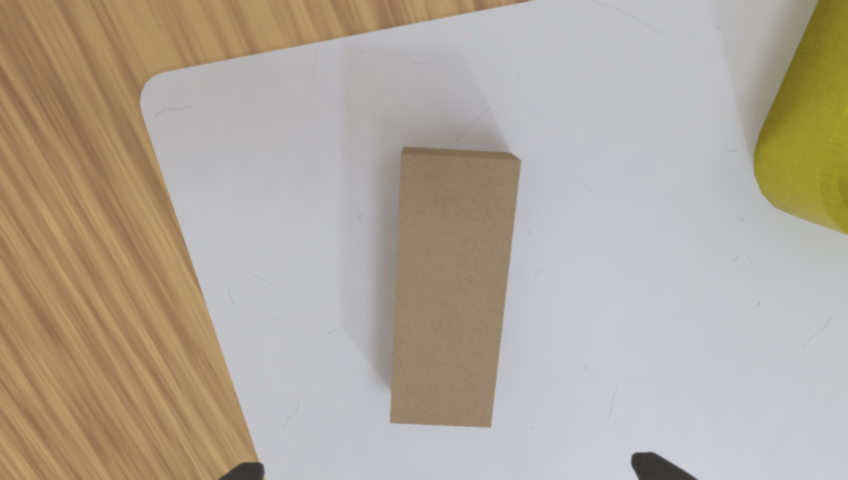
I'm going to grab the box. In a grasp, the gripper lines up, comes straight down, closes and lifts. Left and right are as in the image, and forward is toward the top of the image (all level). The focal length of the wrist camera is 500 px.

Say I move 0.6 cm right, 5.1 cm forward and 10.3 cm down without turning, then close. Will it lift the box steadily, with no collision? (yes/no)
yes

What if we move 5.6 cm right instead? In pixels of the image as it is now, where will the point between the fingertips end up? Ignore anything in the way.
[676, 463]

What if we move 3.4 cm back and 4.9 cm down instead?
[439, 443]

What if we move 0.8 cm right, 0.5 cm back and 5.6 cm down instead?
[462, 360]

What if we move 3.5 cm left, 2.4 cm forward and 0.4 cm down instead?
[300, 371]

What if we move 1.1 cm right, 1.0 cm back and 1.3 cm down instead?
[485, 459]

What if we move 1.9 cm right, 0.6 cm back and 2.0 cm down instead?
[510, 431]

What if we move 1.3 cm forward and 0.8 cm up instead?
[449, 442]
